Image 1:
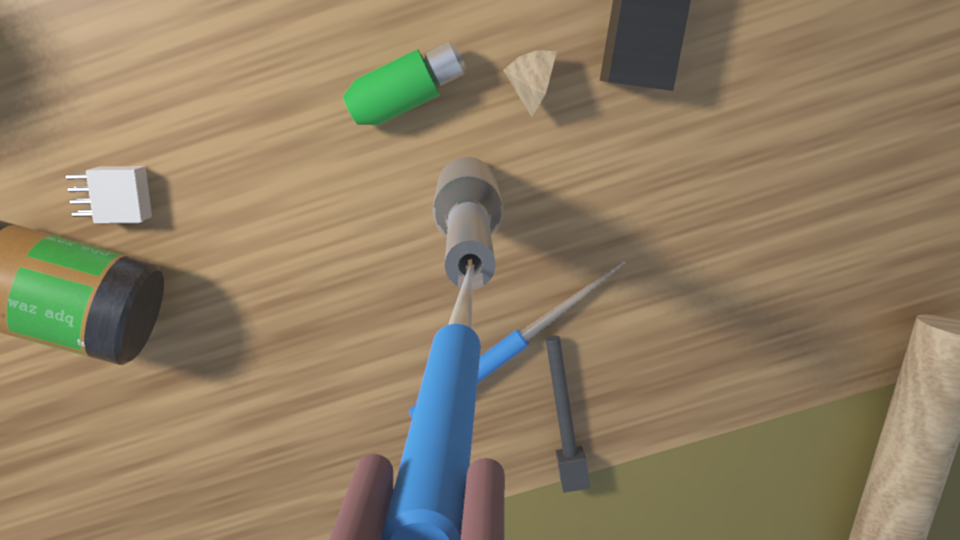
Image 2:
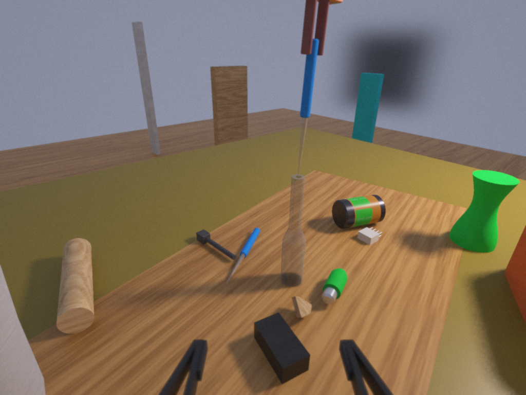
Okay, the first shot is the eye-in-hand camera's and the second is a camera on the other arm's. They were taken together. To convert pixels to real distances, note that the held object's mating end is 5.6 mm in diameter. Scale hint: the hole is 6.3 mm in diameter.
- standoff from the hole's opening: 2.3 mm
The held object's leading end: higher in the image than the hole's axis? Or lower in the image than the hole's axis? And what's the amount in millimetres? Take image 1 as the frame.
lower, 0.2 mm
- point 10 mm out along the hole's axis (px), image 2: [299, 167]
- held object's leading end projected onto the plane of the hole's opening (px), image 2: [298, 176]
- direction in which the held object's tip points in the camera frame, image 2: [-0.06, 0.91, 0.41]
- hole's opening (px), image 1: [470, 265]
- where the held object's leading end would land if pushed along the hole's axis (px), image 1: [470, 265]
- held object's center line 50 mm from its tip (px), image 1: [458, 336]
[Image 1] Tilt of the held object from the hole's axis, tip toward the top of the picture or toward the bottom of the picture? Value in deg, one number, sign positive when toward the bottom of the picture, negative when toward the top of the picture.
0
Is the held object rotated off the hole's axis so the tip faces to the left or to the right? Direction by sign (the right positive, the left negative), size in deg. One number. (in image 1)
+3
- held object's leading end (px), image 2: [298, 174]
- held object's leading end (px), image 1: [470, 268]
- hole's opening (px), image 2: [298, 176]
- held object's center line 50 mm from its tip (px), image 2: [304, 122]
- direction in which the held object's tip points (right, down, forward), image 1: [0.03, -0.27, 0.96]
